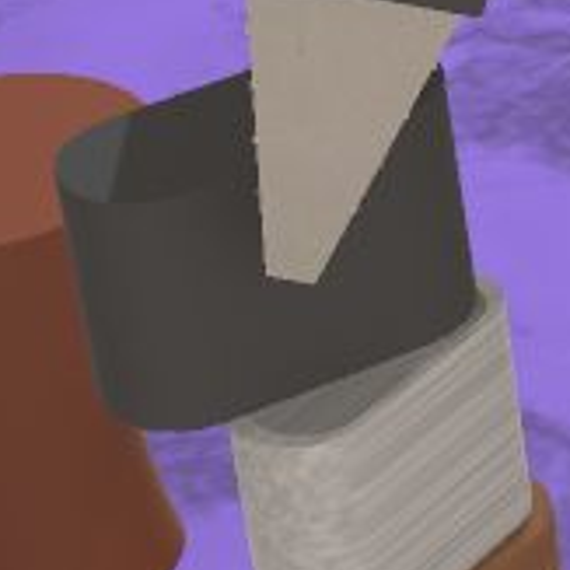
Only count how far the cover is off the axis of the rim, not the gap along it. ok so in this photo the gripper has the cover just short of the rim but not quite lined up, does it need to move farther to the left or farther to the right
farther to the right
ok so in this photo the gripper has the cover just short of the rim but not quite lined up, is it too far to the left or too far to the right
too far to the left
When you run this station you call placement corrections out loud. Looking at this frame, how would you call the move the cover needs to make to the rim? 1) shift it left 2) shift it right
2
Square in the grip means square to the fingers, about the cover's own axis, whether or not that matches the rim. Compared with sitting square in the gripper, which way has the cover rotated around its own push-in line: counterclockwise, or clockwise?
It has rotated counterclockwise, by 30 degrees.
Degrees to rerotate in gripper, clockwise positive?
+30°
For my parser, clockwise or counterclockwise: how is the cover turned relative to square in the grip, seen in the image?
counterclockwise
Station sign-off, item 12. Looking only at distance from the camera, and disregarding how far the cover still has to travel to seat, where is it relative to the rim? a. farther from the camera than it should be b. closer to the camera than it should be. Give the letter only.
a
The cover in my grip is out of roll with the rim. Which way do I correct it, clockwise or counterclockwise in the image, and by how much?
Counterclockwise, by 26°.
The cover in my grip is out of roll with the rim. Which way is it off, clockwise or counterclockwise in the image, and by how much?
Clockwise, by 26°.
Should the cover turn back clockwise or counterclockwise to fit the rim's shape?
counterclockwise
